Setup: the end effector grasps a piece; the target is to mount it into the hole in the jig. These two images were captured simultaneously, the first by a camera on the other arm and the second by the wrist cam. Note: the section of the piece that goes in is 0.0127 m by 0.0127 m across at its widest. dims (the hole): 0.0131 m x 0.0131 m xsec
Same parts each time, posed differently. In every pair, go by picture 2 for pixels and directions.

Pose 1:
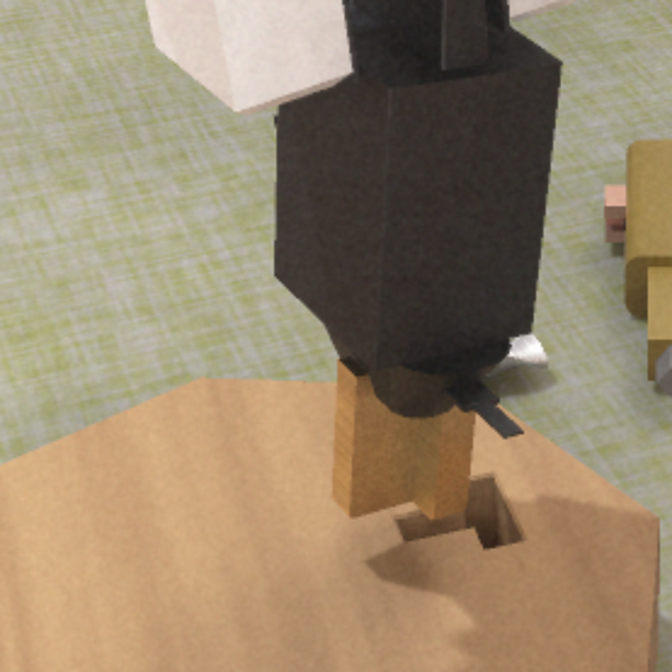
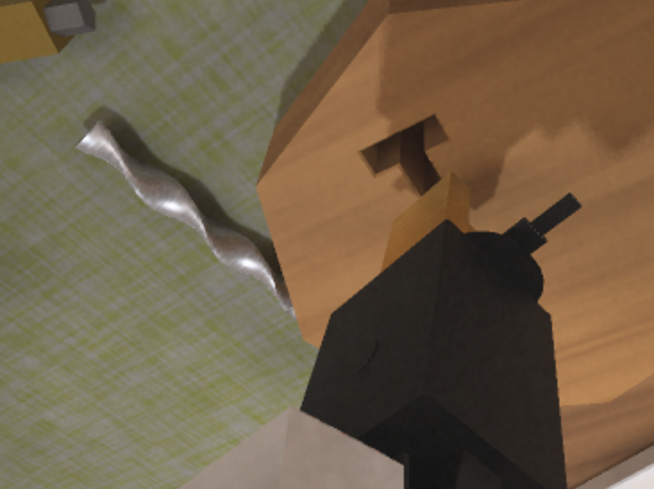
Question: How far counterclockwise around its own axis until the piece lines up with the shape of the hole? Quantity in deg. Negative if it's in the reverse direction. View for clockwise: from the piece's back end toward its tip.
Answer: -17
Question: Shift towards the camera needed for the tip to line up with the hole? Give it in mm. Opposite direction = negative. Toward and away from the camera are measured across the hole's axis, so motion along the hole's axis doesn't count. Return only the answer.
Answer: +6
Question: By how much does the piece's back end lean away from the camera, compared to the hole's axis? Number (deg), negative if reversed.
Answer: -7

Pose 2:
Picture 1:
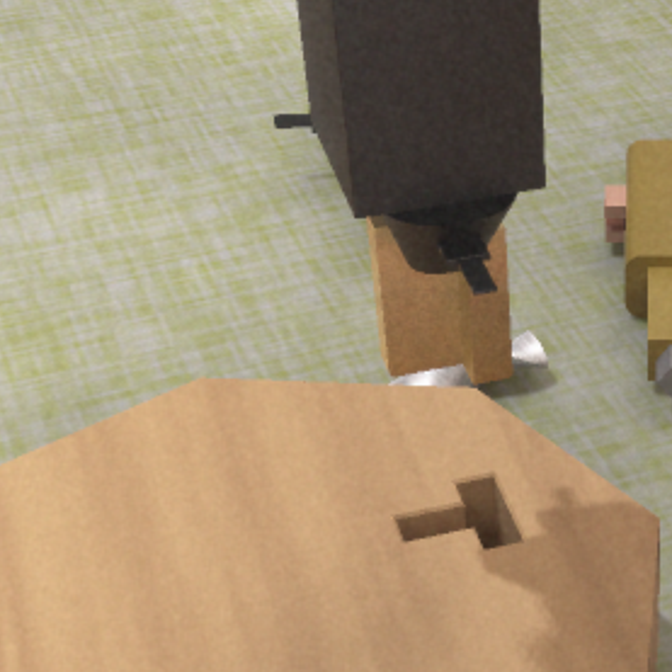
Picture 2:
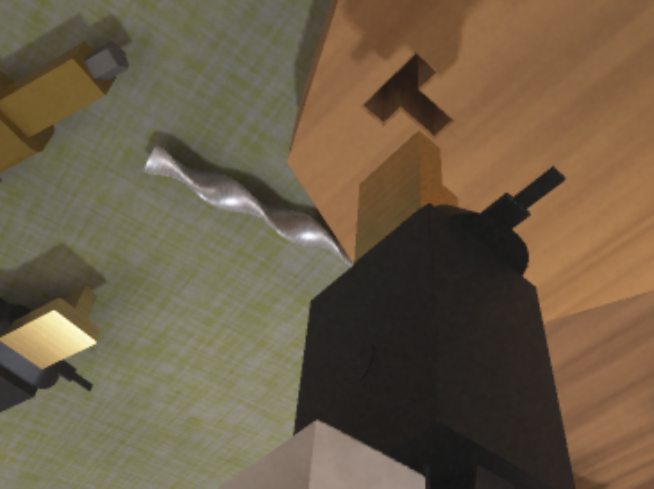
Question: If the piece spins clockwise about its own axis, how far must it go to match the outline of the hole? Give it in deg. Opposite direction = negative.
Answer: 0
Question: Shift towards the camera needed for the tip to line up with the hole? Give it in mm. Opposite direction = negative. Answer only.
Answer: 0
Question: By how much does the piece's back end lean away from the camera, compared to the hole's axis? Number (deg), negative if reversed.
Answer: 0

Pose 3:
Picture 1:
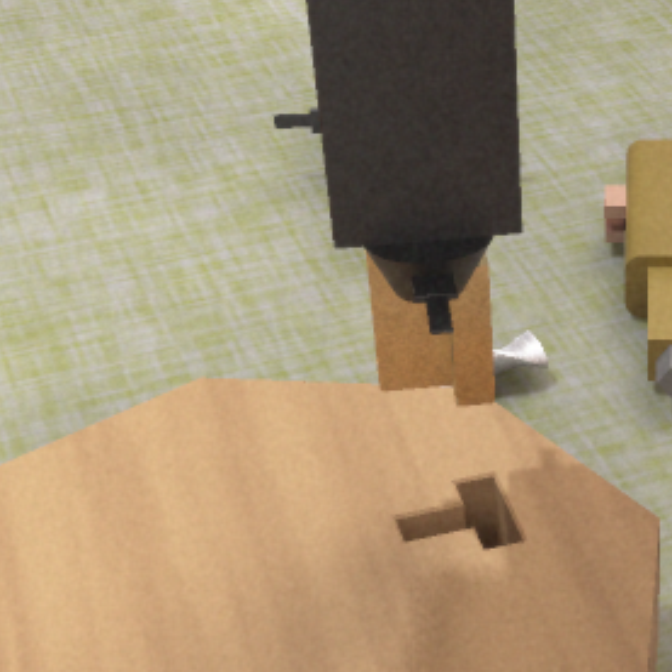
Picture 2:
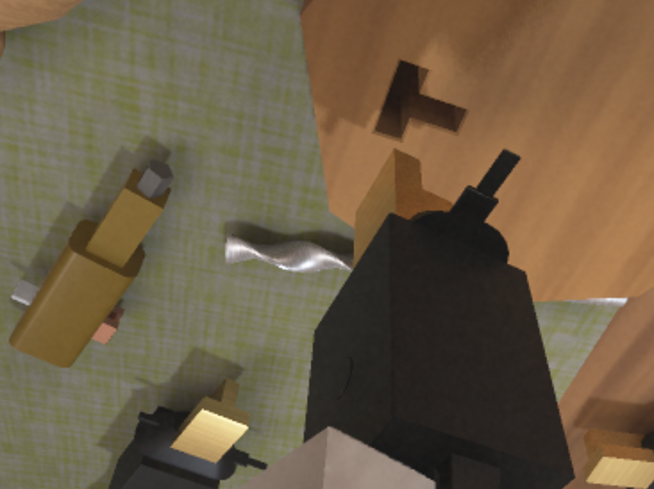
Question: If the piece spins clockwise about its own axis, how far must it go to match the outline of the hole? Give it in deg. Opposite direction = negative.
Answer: -9
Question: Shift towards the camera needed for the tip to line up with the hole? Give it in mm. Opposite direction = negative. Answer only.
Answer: +6
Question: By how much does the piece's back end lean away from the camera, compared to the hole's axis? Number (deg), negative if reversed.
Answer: -2

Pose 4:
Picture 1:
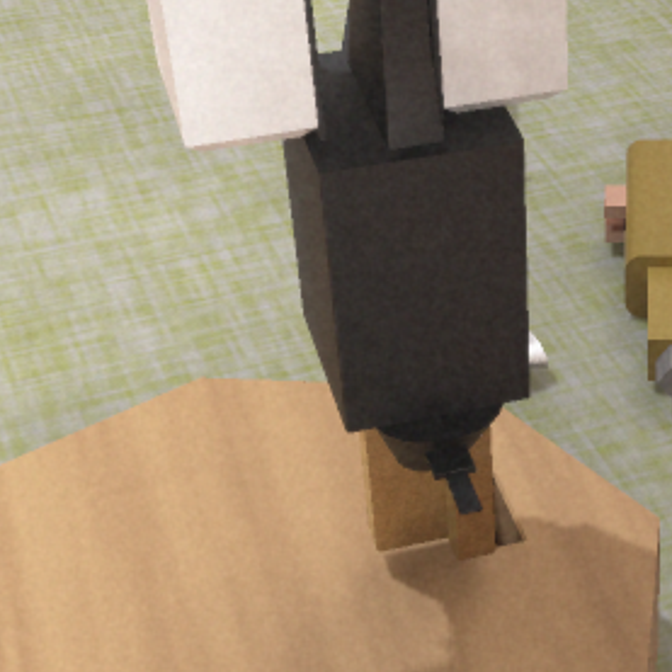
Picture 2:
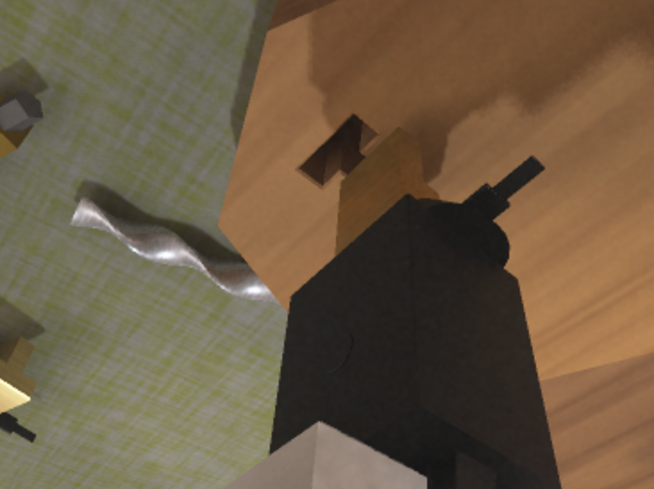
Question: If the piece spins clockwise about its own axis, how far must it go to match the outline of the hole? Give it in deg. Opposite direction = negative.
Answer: 0
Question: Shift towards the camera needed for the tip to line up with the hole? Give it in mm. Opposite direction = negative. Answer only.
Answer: -1
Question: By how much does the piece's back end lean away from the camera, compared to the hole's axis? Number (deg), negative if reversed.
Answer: -3

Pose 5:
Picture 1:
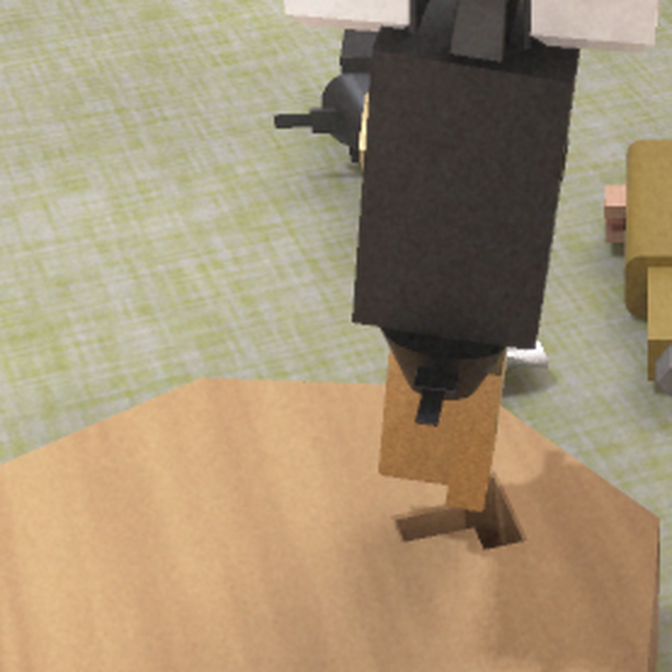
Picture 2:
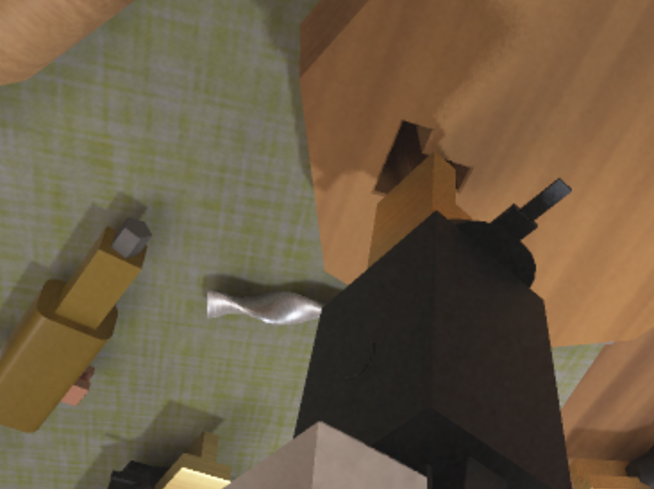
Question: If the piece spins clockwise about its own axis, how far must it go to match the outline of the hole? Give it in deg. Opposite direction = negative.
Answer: -22
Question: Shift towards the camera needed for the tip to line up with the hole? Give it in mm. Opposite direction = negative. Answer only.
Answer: +2
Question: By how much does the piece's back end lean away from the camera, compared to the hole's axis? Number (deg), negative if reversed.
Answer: -5
